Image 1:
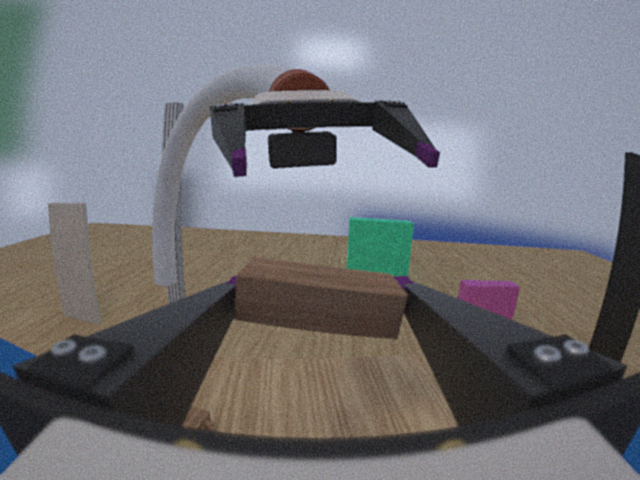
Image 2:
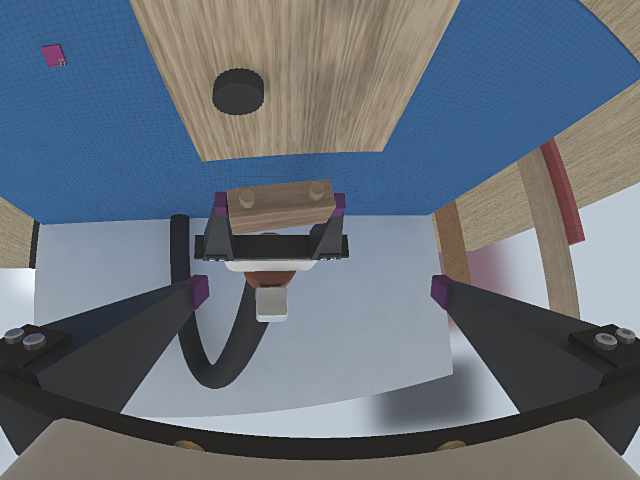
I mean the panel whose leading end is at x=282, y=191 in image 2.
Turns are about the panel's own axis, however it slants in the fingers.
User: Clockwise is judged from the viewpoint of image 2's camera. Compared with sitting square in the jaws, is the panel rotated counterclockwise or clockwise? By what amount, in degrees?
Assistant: counterclockwise, 8°
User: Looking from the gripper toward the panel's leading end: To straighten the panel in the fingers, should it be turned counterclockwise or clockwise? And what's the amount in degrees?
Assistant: counterclockwise, 8°
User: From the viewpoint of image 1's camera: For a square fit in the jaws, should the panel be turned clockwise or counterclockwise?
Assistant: counterclockwise
